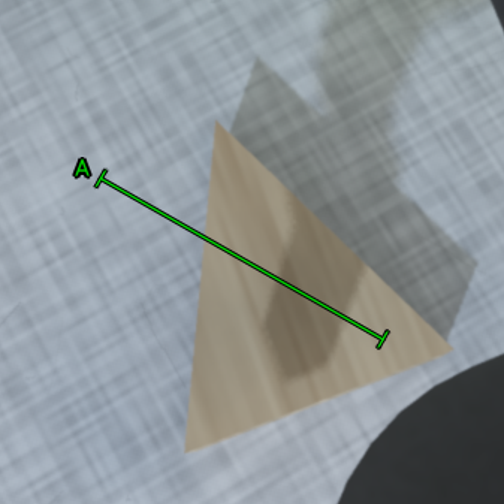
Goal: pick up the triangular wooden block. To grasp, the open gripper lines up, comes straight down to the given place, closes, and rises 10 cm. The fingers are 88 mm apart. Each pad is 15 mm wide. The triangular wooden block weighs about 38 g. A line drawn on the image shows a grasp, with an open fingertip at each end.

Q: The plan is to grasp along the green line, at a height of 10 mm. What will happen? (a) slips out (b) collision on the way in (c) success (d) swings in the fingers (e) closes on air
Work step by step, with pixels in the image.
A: Open fingertips: (100, 178) and (382, 339)
Way in: a finger hits the triangular wooden block at (403, 308).
Answer: b
